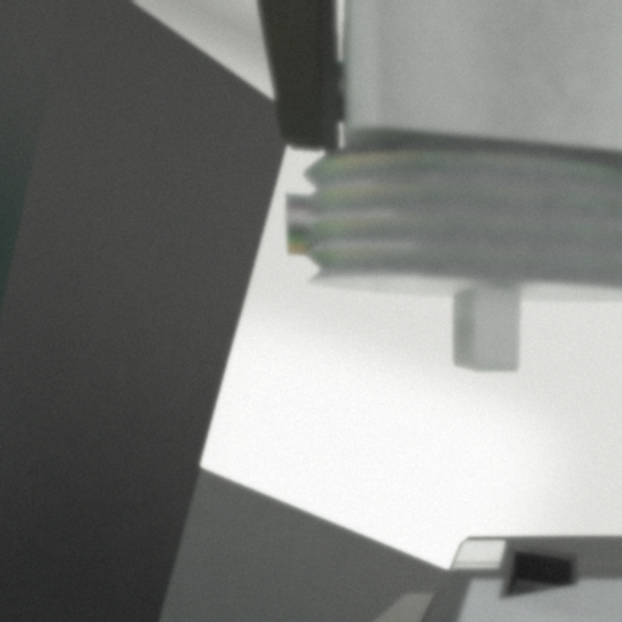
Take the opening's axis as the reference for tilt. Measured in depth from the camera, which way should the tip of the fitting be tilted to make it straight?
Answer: Away from the camera

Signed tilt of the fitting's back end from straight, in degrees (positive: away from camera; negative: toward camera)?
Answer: +2.3°

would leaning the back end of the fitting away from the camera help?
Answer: no

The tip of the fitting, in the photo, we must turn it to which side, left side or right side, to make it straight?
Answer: right

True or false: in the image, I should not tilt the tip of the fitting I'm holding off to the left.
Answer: True

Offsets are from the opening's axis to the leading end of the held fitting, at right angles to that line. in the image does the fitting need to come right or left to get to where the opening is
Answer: right

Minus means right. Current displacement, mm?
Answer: 6.1 mm
